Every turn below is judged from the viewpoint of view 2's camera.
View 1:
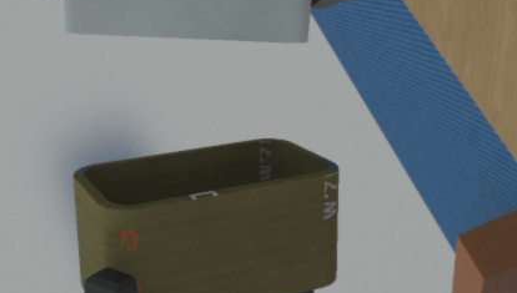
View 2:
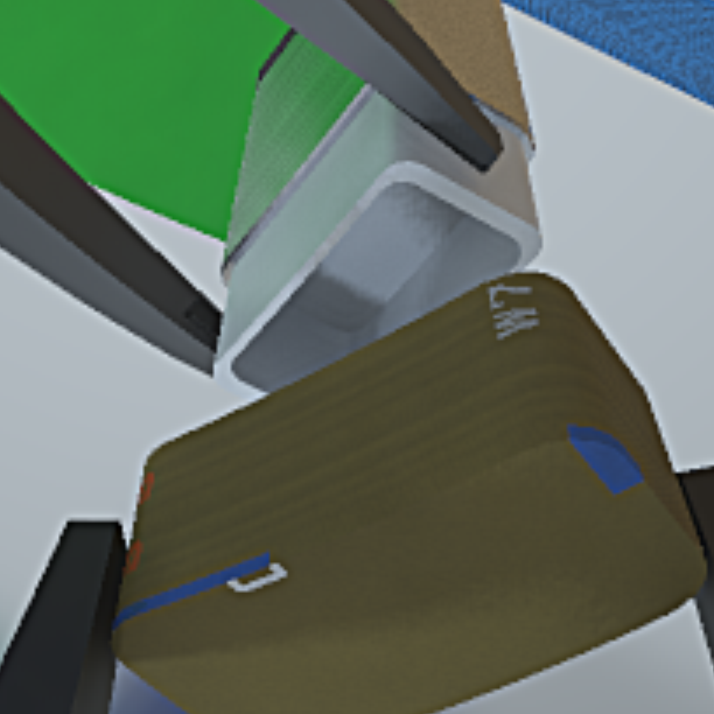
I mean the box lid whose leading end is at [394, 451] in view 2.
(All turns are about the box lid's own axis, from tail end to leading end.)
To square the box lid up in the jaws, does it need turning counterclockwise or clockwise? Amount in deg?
29° clockwise
